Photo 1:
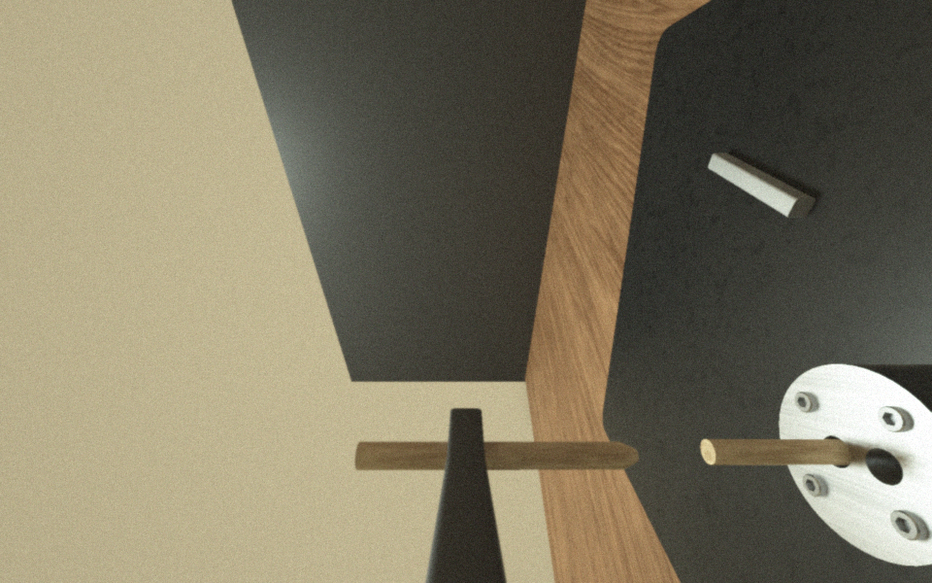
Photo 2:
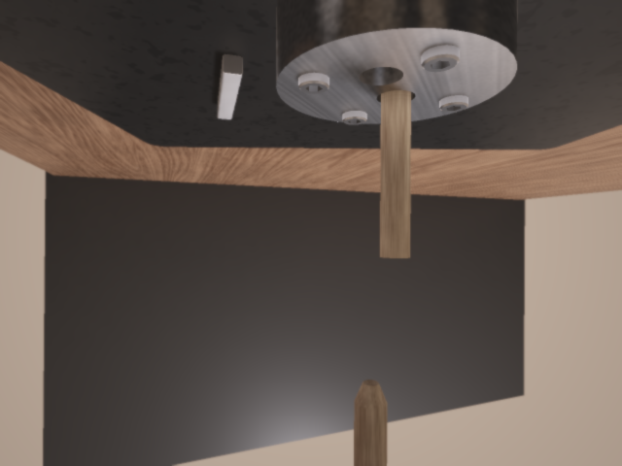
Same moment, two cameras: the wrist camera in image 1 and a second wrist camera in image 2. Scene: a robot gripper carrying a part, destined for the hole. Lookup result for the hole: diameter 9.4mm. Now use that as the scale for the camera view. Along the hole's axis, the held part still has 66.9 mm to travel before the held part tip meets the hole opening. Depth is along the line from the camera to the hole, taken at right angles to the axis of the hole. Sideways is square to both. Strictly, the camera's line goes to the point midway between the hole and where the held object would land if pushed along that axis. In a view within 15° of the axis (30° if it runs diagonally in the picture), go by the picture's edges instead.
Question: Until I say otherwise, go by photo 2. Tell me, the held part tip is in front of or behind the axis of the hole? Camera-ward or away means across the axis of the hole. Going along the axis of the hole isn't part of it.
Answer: Behind
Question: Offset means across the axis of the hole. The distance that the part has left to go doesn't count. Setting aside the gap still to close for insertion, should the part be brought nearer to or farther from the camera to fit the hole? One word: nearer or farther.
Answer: nearer
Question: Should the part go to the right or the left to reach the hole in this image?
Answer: The right
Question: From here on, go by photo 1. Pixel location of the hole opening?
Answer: x=883, y=466
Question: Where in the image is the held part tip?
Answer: x=635, y=455
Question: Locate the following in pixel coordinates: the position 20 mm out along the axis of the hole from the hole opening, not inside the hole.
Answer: x=810, y=466
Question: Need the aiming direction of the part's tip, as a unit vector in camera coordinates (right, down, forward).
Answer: [1.00, 0.00, 0.00]
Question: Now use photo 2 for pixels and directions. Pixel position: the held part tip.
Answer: x=370, y=382
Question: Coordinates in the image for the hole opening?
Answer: x=381, y=76
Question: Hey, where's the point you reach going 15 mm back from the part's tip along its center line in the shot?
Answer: x=370, y=450
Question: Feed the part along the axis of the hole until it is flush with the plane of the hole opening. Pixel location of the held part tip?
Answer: x=372, y=81
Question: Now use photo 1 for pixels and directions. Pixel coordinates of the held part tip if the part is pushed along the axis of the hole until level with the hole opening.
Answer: x=875, y=455
